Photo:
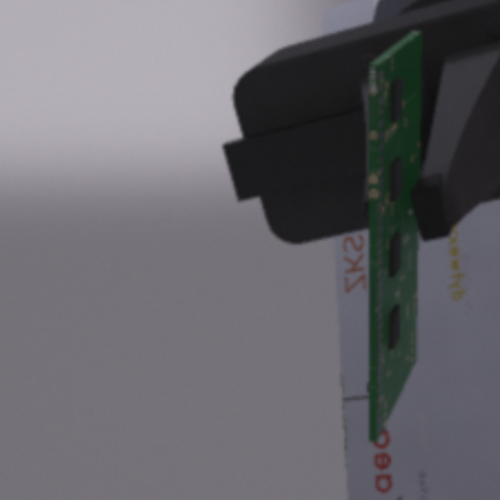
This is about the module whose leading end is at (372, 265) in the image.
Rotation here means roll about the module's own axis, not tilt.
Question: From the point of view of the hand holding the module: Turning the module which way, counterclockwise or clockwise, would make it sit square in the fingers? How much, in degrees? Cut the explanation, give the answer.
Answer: clockwise, 15°
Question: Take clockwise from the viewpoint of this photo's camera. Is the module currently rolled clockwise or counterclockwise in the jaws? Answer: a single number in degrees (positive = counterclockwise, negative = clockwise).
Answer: -15
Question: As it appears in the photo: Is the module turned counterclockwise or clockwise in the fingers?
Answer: clockwise
